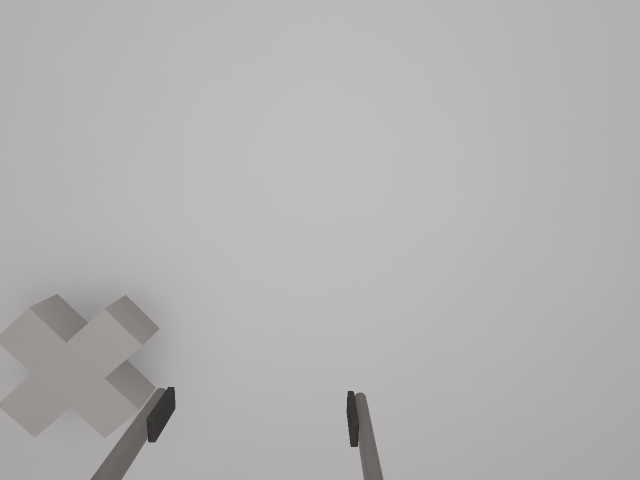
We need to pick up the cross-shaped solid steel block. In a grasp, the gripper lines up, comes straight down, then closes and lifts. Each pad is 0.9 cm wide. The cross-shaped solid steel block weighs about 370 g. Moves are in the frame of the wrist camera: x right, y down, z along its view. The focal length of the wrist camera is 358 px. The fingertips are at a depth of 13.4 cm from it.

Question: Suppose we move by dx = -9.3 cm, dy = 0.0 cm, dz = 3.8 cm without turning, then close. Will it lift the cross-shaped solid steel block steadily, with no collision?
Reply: Yes.
